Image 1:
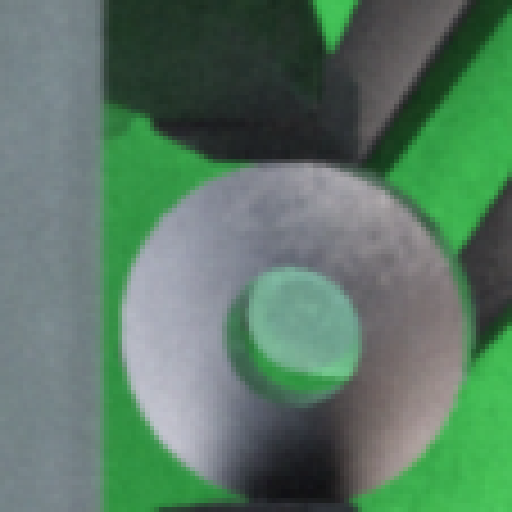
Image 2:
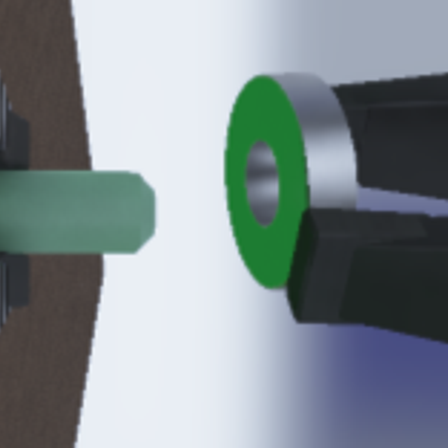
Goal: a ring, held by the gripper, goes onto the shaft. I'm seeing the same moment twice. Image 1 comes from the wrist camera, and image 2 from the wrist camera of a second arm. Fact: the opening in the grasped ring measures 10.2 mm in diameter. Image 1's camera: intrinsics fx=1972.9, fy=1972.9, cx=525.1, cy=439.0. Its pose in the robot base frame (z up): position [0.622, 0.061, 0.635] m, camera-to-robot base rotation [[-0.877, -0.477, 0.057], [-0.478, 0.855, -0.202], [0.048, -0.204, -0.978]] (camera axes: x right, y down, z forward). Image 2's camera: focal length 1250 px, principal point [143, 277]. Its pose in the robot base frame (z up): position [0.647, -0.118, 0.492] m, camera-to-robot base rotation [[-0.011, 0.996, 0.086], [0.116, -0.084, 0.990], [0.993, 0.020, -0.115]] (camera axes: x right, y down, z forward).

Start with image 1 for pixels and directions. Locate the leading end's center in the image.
[307, 326]
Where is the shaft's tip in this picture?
[300, 312]
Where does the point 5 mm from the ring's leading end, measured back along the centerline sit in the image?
[294, 335]
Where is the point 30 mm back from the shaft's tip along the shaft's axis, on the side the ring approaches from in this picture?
[220, 285]
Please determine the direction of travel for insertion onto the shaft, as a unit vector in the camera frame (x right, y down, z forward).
[0.07, 0.00, 1.00]
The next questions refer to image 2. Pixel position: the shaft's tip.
[153, 212]
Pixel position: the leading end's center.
[261, 183]
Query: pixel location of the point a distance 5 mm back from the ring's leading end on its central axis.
[300, 180]
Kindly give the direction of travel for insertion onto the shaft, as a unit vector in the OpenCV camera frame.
[-0.99, 0.00, -0.12]
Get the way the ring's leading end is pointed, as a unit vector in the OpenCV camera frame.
[-0.95, 0.09, -0.29]
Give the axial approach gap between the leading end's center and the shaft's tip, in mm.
13.0 mm
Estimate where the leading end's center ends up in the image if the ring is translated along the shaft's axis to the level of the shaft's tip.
[153, 182]
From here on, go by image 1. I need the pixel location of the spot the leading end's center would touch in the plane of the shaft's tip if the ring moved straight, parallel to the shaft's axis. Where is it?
[335, 334]
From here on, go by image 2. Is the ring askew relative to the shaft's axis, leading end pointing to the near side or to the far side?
near side
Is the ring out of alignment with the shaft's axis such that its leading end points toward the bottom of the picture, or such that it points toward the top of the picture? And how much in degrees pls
down, 4.7°
